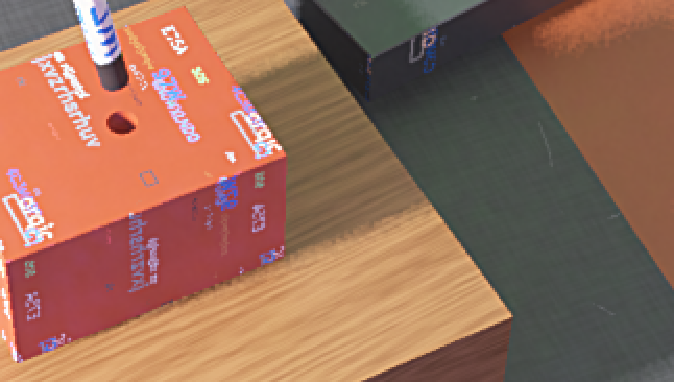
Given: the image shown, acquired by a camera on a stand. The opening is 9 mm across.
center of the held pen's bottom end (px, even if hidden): (115, 83)
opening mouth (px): (122, 122)
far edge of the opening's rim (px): (121, 110)
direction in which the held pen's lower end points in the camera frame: [0.16, 0.71, 0.69]

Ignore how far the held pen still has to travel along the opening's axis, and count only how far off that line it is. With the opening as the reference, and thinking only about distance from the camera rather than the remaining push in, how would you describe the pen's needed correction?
Further from the camera

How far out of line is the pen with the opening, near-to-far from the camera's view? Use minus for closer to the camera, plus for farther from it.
-3 mm
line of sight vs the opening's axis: 42°

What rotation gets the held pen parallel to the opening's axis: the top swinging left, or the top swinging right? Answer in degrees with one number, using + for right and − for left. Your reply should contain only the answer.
10

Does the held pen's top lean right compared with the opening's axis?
no
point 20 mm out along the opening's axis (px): (119, 74)
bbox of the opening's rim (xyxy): [106, 110, 137, 134]

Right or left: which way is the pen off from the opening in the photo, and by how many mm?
Left, 1 mm

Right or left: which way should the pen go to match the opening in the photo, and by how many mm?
Right, 1 mm
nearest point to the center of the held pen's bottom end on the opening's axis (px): (119, 74)
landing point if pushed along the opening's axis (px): (118, 130)
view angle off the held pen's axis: 45°
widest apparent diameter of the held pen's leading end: 22 px
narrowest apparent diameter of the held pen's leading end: 16 px
